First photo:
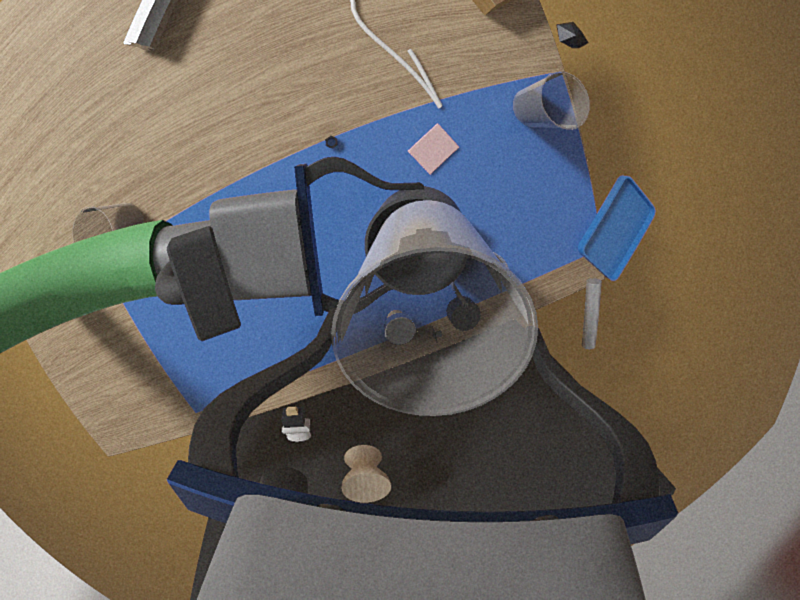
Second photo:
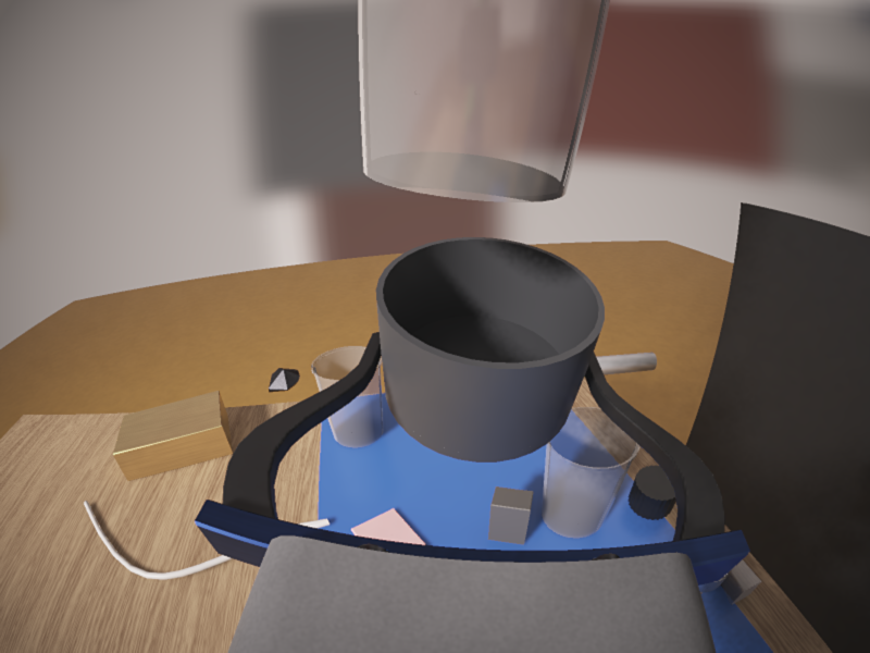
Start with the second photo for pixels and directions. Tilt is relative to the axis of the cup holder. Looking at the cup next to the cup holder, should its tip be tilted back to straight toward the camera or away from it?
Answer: Its tip should be tilted back away from the camera.
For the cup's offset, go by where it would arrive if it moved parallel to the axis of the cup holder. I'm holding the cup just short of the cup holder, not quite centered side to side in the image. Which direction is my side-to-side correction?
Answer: Rightward.
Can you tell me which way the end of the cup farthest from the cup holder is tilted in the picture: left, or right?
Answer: Right
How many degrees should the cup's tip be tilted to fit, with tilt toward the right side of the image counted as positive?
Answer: 2°
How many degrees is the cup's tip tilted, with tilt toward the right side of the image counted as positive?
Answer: -2°
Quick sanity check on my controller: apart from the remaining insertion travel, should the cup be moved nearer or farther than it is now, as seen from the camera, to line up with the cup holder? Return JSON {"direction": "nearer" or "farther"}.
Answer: {"direction": "nearer"}
